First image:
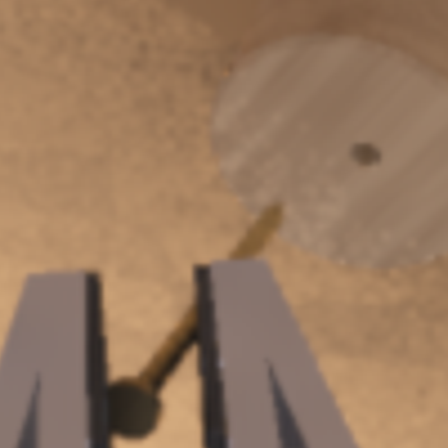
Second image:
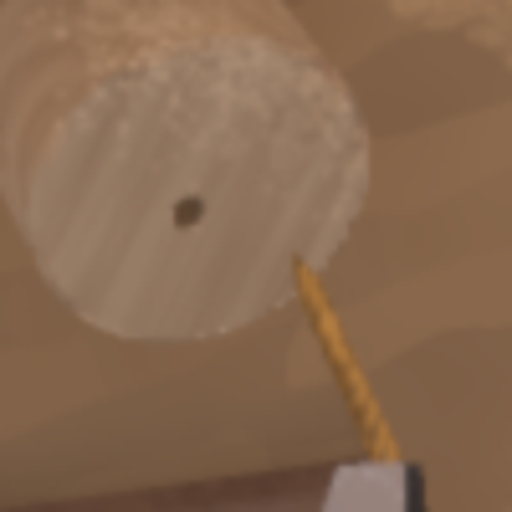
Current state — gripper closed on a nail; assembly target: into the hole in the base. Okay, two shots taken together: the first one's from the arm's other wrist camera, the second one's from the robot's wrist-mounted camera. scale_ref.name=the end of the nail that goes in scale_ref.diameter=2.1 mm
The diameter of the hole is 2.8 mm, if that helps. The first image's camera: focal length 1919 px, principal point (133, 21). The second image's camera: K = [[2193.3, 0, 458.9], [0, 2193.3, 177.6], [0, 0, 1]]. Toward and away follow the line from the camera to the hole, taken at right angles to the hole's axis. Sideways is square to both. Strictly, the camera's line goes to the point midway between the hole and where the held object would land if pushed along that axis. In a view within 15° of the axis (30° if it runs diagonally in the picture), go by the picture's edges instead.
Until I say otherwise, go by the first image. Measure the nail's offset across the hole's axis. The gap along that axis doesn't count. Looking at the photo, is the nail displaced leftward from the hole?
Yes

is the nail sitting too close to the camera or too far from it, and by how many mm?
too far from the camera, 2 mm

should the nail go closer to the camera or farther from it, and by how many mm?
closer to the camera, 2 mm

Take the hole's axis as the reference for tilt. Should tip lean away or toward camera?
toward

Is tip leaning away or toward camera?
away
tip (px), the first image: (283, 203)
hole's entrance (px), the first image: (364, 155)
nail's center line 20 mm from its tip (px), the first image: (220, 288)
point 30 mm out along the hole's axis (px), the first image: (274, 380)
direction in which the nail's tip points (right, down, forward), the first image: [0.33, -0.26, 0.91]
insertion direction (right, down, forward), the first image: [0.34, -0.56, 0.76]
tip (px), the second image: (292, 253)
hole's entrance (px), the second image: (188, 214)
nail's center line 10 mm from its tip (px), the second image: (341, 358)
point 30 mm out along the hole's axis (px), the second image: (328, 446)
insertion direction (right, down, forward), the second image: [-0.41, -0.51, 0.76]
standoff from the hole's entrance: 0.009 m
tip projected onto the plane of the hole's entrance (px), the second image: (254, 194)
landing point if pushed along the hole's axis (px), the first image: (308, 145)

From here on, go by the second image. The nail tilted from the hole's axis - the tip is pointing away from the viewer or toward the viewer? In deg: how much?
18.3 degrees toward

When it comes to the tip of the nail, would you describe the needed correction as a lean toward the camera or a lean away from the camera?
Away
